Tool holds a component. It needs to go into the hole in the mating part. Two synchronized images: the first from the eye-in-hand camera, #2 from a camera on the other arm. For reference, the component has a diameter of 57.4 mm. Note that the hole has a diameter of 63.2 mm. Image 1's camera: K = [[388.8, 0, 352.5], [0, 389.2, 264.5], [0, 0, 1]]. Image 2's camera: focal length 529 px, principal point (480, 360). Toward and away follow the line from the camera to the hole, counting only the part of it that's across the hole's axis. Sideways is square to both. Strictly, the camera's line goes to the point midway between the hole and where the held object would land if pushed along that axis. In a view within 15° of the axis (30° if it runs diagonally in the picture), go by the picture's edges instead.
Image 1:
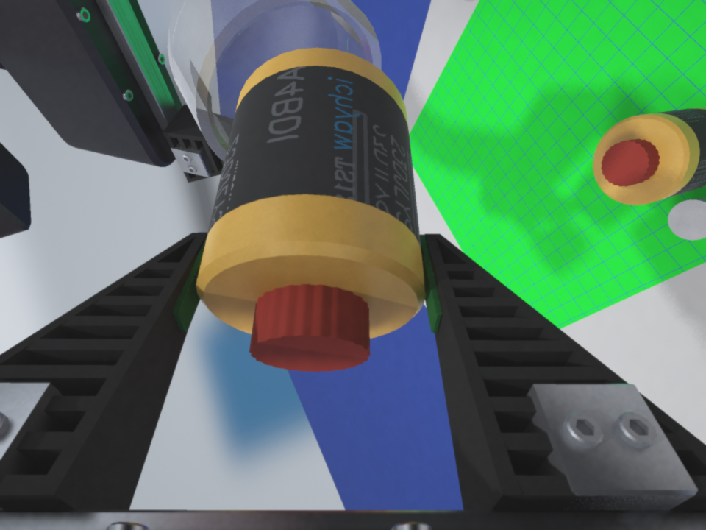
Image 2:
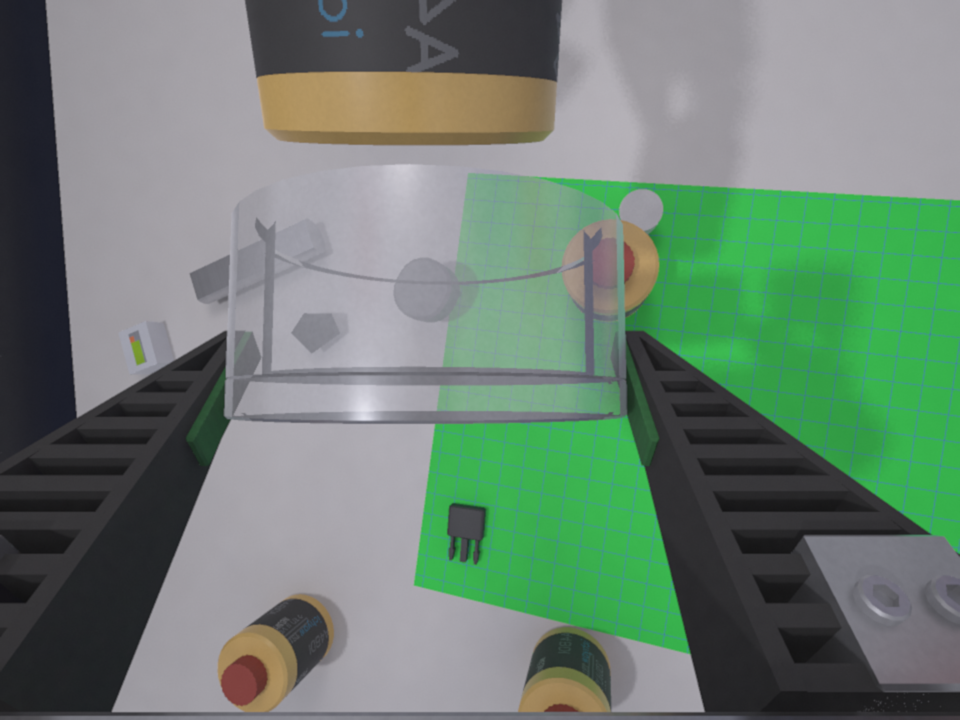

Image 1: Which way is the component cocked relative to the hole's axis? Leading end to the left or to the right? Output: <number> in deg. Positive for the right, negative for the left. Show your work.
Leading end at (323, 126)
50 mm back along its center line: (316, 248)
If it were straight, that would be at (401, 229)
The difference has a component of 77.3 px to the left
At about 3.51 px/mm, that's 77.3 / 3.51 = 22.0 mm
Its back end leans asin(22.0 / 50) = 26° that way, so its leading end points to the right
Answer: 26
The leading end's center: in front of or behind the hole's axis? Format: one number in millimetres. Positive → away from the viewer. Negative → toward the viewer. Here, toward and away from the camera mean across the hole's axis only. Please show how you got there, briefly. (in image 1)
Image 1: leading end at (323, 126), hole at (297, 100)
Image 2: leading end at (413, 138), hole at (433, 245)
Let g be the gap along the axis, d the offset away from image 1's camera, and s the offset to the right in image 1
s ≈ 1.9 mm
In image 1 it looks 11.7 mm out along the axis: 0.65 g + 0.76 d - 0.01 s = 11.7
In image 2 it looks 21.4 mm out along the axis: 0.96 g - 0.1 d - 0.26 s = 21.4
Solving: g = 22.4 mm, d = -3.8 mm
Answer: -3.8
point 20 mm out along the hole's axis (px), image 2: (434, 150)
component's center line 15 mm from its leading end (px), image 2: (410, 55)
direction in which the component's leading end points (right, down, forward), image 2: [-0.01, 0.91, 0.42]
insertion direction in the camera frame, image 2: [0.00, 1.00, -0.07]
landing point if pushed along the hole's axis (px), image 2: (412, 245)
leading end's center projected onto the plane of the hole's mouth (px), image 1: (296, 90)
